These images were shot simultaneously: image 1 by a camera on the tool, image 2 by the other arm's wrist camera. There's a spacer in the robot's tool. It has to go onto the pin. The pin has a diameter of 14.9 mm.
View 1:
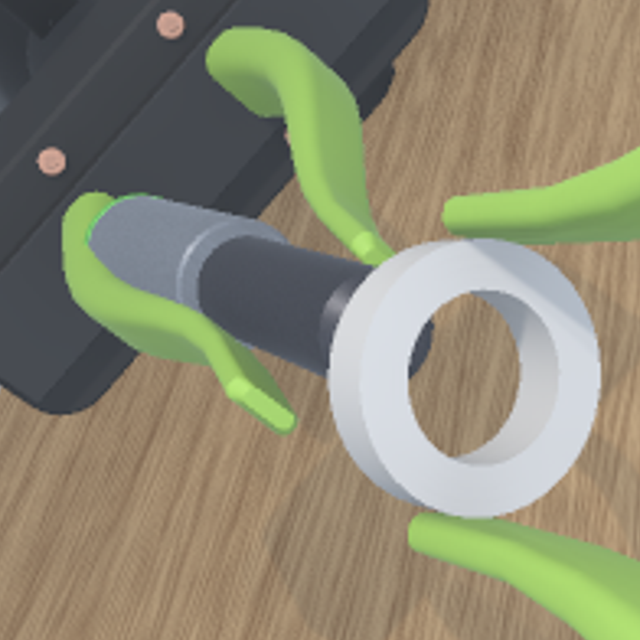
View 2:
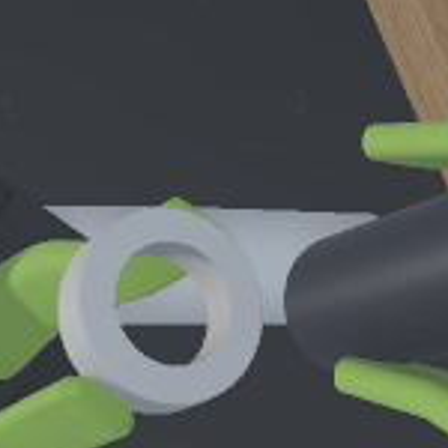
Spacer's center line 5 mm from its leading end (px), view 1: (475, 376)
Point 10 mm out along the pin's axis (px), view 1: (423, 347)
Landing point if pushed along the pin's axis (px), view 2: (283, 264)
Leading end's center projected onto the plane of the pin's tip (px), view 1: (324, 328)
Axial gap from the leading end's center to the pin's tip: 30.7 mm
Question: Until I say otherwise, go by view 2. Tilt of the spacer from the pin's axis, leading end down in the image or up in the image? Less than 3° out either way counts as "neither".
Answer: Up
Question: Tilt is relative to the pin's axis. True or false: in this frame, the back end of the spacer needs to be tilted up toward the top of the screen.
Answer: True
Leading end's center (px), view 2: (174, 303)
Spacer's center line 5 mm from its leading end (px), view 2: (158, 312)
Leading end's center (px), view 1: (448, 373)
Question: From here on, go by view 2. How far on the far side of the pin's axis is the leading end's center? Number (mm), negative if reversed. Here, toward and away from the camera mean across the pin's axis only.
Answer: -4.8
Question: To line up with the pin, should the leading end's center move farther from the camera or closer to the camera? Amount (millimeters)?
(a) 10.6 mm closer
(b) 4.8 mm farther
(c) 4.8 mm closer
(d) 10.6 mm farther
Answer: b
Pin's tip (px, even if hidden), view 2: (337, 306)
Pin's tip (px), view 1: (384, 334)
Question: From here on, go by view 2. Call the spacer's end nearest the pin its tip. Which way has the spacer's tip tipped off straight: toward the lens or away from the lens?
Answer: Away from the lens, by 5°.
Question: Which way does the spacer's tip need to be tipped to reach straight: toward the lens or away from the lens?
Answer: Toward the lens, by 5°.
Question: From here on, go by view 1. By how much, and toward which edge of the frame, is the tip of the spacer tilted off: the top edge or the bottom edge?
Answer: 7° toward the bottom edge
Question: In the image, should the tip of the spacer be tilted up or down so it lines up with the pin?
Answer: up
